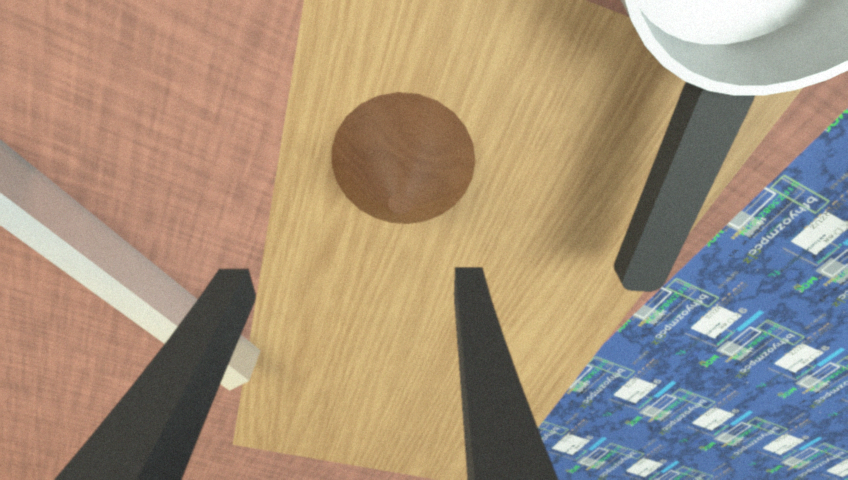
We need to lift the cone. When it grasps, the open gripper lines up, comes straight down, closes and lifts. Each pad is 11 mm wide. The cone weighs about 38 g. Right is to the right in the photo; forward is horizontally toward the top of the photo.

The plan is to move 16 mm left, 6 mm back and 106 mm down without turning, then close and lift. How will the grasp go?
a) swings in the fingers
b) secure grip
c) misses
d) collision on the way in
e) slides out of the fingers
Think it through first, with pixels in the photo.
Open fingertips: [289, 140] and [405, 139]
Their height above the table: 19 mm
Way in: a finger hits the cone at [405, 156].
Answer: d

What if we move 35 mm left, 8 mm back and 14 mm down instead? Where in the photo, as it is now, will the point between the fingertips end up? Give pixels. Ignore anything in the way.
[241, 272]

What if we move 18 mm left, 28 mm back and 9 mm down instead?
[305, 332]

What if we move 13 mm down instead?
[358, 251]

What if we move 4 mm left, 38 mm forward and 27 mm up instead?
[289, 209]
